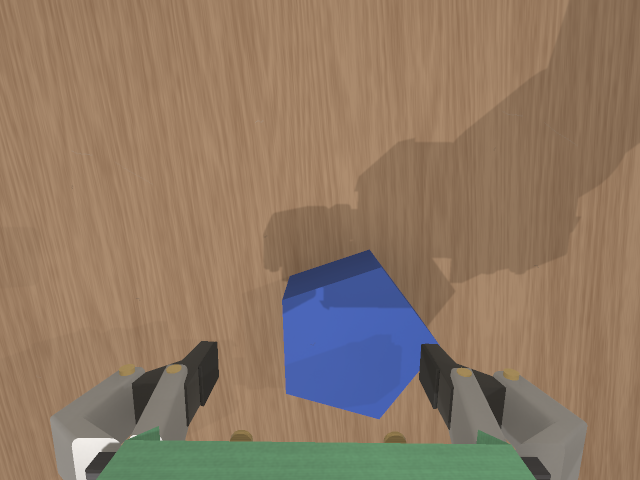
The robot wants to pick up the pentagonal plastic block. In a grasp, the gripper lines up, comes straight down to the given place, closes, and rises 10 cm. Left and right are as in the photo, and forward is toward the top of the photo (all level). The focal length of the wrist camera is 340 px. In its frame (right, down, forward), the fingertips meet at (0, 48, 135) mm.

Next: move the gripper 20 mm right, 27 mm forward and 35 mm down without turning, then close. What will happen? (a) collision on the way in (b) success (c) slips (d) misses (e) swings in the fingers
c
